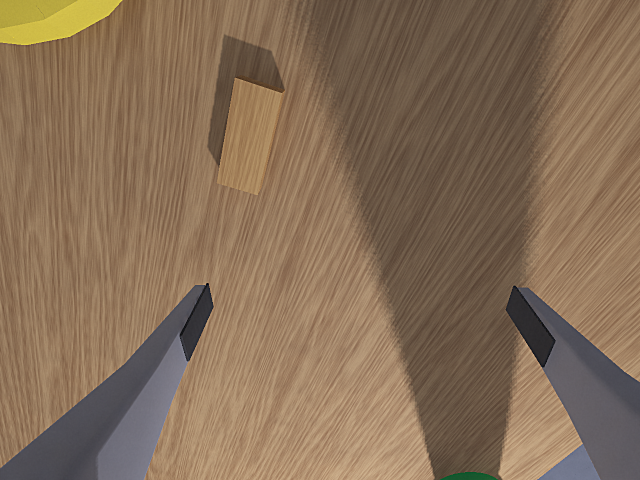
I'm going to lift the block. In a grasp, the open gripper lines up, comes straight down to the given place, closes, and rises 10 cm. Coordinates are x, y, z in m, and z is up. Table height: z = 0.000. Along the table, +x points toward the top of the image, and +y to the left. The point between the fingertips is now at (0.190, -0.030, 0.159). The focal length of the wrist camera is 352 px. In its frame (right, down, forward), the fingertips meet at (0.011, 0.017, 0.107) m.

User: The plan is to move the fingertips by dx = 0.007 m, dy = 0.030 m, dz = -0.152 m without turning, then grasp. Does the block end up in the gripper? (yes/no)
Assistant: no

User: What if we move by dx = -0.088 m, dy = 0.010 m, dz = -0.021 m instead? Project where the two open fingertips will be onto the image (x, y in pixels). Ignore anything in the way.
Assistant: (231, 411) and (419, 415)
